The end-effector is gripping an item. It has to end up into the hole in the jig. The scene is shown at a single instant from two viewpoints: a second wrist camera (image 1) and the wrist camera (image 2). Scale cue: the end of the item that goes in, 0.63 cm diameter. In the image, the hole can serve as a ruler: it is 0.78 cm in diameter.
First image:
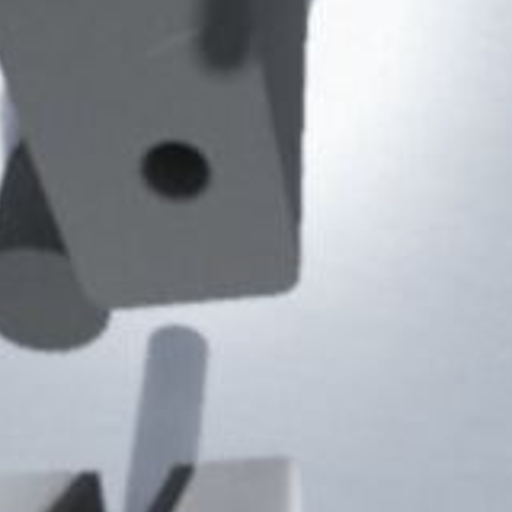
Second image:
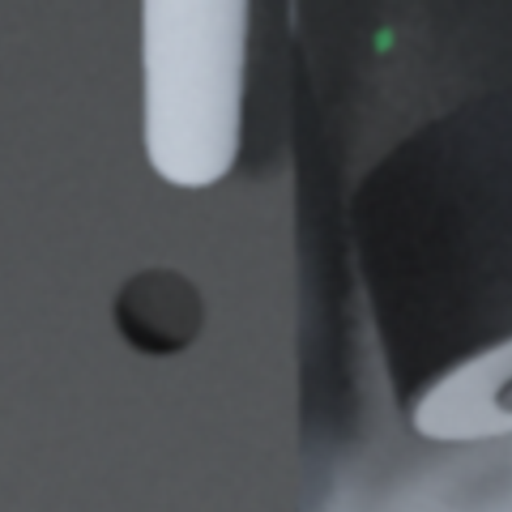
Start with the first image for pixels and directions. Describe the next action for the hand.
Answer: Shift the item 2.7 mm to the left. Then guide it straight in.
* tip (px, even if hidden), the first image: (179, 341)
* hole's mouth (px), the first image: (175, 172)
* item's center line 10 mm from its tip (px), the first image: (170, 414)
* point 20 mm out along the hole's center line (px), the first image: (159, 289)
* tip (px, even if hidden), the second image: (192, 146)
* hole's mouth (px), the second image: (159, 308)
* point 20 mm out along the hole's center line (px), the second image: (157, 185)
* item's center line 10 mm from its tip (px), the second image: (194, 60)
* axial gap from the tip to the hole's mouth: 27.0 mm
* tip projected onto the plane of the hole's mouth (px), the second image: (188, 320)
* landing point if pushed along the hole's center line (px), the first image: (199, 177)
